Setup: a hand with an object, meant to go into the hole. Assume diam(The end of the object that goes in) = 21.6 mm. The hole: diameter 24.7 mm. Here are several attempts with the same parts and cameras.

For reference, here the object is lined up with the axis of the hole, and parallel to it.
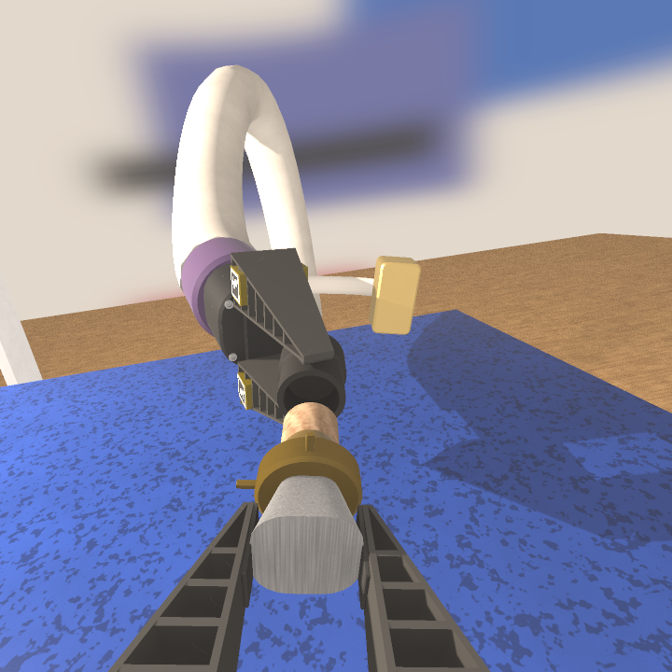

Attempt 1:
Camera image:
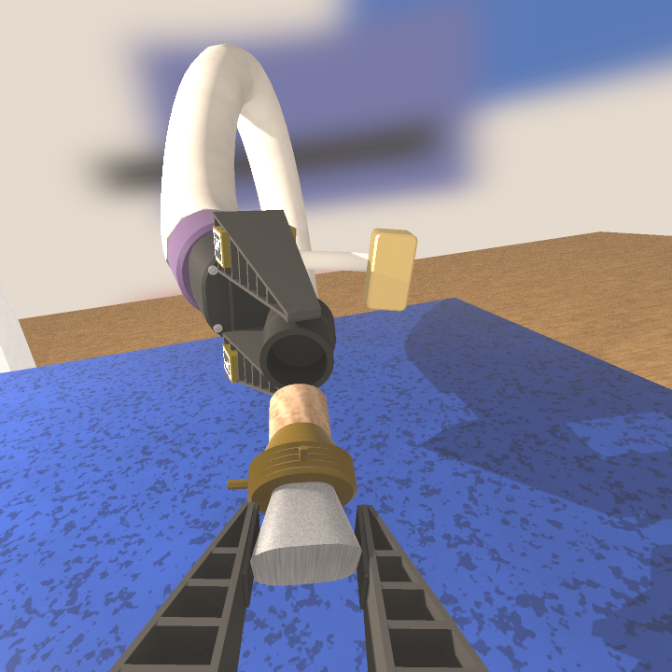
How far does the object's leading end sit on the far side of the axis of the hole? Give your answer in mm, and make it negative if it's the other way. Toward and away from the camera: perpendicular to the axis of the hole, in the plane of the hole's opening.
8.3

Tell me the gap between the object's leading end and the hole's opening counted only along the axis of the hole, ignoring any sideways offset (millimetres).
14.9 mm

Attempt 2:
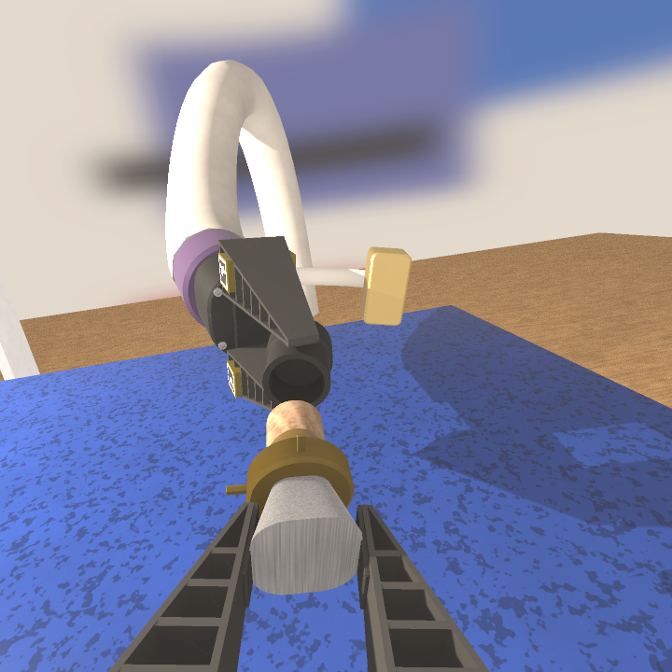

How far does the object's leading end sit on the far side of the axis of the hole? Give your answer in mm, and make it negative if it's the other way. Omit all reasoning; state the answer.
4.3

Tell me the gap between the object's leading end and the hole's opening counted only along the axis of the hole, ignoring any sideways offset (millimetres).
20.4 mm

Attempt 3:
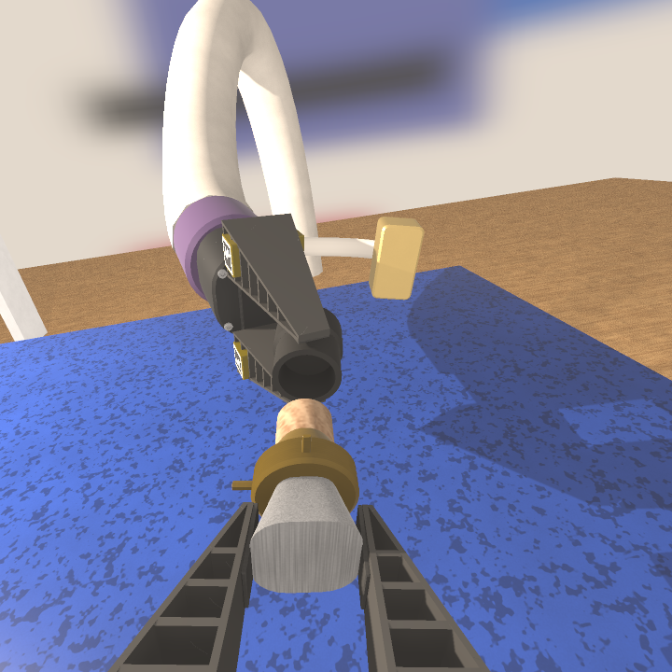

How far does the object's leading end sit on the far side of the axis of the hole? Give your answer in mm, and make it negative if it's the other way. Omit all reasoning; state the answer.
4.9

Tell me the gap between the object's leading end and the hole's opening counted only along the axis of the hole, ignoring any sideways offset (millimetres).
19.3 mm

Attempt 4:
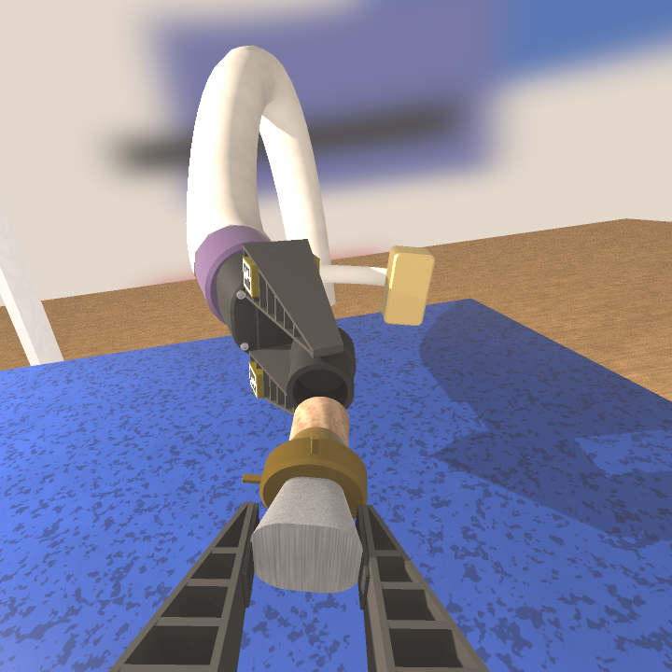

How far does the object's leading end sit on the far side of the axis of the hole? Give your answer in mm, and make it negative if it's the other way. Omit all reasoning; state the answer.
-2.8

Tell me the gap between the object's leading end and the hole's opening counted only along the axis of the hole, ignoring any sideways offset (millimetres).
19.4 mm

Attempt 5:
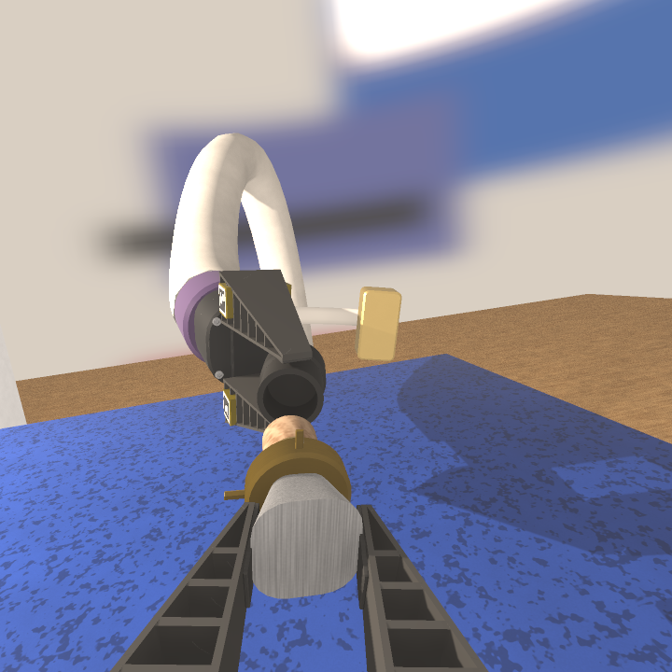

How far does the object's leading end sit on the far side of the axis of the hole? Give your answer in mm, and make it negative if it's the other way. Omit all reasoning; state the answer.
6.8

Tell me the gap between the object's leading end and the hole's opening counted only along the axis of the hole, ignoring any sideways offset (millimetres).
20.6 mm

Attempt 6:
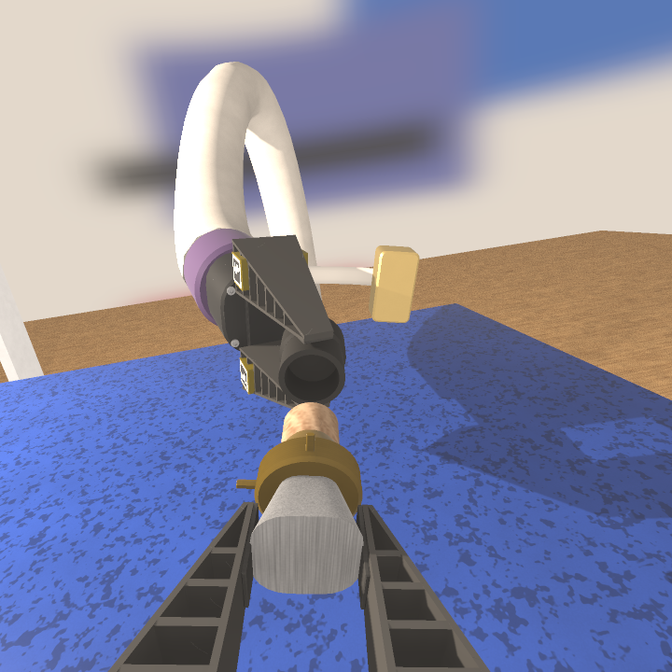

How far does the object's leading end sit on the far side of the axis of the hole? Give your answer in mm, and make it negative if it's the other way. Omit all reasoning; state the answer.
5.6

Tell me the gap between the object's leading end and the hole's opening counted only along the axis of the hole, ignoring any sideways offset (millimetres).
24.1 mm

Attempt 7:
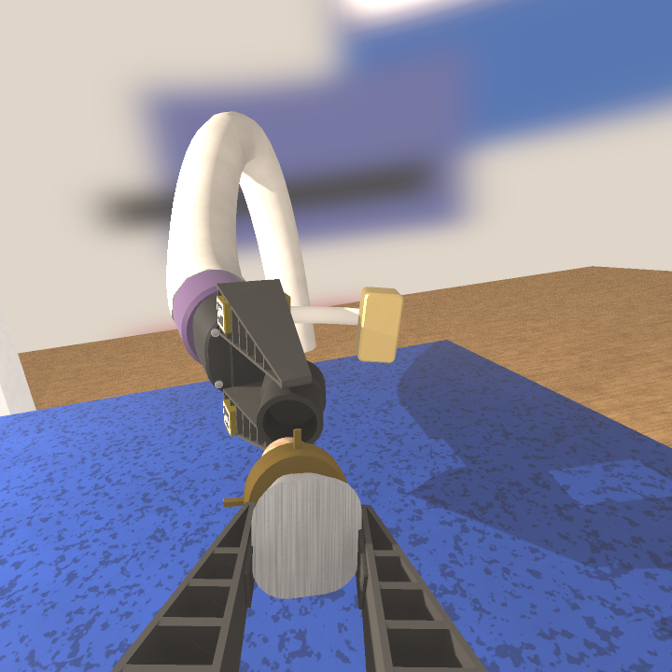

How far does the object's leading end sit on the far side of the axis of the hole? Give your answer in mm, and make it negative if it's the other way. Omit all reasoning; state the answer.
6.1

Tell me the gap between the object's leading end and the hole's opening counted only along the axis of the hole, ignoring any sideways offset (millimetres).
18.6 mm
